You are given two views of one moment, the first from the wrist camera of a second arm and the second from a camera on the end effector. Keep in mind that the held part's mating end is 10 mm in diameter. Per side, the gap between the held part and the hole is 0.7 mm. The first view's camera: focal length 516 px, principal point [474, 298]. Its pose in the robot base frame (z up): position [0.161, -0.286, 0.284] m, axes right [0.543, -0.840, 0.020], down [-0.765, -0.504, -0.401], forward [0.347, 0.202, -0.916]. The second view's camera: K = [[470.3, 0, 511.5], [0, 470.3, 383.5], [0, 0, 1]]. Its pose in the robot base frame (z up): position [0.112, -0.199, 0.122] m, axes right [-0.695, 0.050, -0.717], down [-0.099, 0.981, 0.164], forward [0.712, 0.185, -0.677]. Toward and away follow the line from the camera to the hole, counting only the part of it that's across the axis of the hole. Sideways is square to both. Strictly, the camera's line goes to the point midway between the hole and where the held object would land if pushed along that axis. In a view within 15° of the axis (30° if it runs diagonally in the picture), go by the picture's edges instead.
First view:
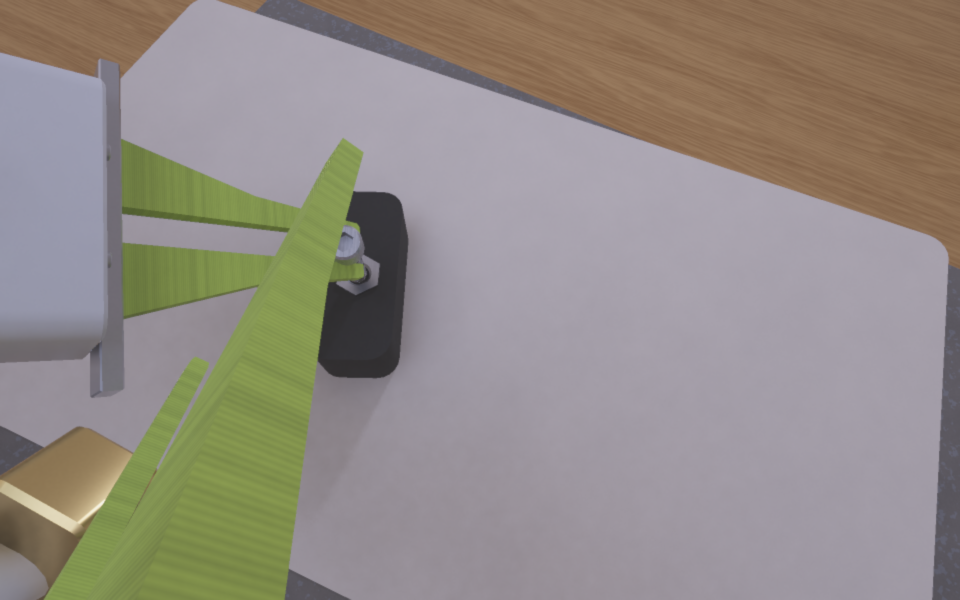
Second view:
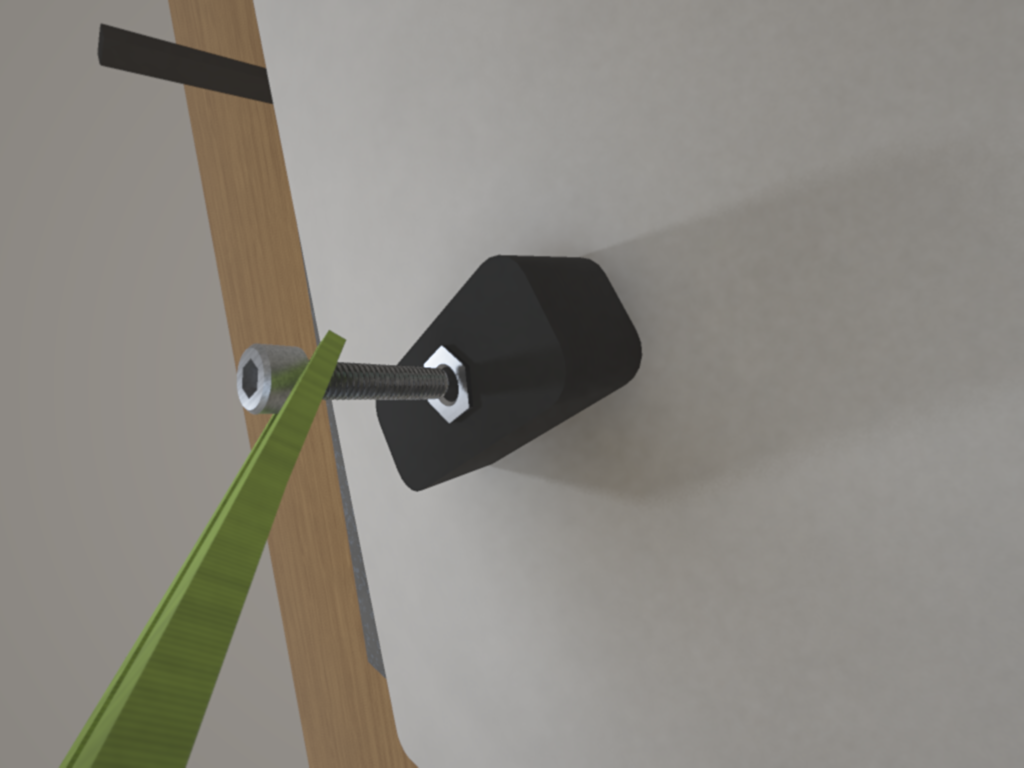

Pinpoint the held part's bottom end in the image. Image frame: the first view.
[357, 273]
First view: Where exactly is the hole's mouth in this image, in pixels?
[358, 273]
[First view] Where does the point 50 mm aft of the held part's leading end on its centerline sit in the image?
[344, 245]
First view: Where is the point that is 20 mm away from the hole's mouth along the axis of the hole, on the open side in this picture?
[350, 255]
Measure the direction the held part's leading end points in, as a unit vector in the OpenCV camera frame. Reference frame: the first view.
[-0.12, 0.20, 0.97]
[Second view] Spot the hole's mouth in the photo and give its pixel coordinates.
[445, 385]
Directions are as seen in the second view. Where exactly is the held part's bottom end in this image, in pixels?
[438, 383]
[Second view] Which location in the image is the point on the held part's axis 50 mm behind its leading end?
[272, 379]
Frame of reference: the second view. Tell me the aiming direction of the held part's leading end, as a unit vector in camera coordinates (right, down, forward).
[0.62, 0.02, 0.78]
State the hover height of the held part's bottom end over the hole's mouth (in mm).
3.7 mm
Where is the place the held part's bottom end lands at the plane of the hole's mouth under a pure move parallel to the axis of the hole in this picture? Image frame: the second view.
[447, 381]
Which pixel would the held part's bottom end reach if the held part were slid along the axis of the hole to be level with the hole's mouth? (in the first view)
[358, 276]
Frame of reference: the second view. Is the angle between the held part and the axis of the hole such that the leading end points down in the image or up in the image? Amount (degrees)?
Down, 9°
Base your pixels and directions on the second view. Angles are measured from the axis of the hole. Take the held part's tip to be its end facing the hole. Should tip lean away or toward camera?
toward
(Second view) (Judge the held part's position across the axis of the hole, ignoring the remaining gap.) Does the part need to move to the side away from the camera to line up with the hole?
Yes
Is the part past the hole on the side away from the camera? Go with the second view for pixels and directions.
No
